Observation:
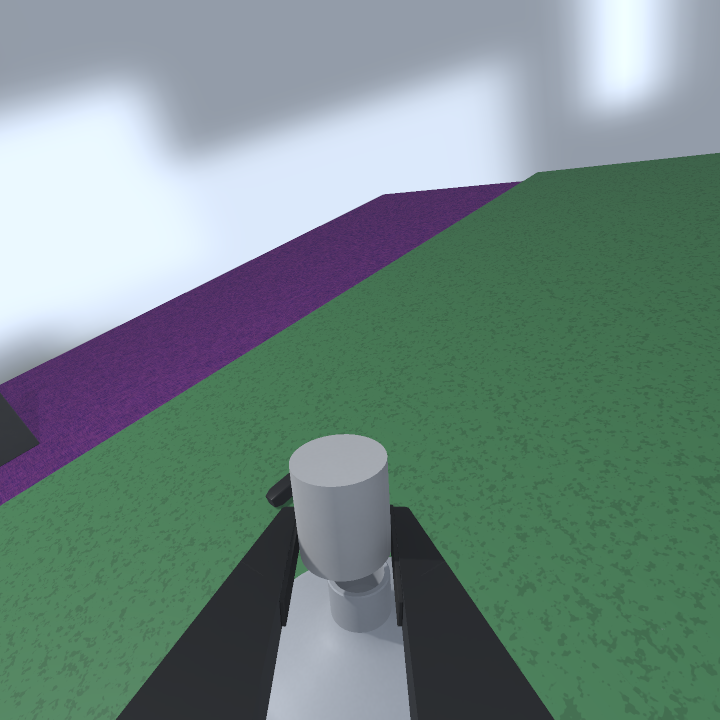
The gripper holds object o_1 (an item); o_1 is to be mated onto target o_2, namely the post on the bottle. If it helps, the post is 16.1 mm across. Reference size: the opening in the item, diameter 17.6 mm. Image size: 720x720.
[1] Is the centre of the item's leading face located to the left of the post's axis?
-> yes
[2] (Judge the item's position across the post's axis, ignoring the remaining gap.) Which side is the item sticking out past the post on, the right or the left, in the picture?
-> left
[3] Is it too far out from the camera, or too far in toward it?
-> Too far in toward the camera, 6.1 mm.
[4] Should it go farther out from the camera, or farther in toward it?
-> Farther out from the camera, 6.1 mm.
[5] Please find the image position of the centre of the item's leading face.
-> [346, 546]
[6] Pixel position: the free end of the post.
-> [358, 572]
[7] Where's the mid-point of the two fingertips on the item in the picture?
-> [345, 515]
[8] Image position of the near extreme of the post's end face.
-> [361, 597]
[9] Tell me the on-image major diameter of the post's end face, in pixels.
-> 63 px
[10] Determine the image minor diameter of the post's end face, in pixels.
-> 48 px
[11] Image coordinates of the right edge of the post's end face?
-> [389, 568]
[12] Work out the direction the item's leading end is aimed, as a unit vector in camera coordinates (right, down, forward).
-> [0.06, 0.94, 0.33]
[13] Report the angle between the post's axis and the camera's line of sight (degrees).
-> 46 degrees
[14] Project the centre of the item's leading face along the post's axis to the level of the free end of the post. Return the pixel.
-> [350, 592]
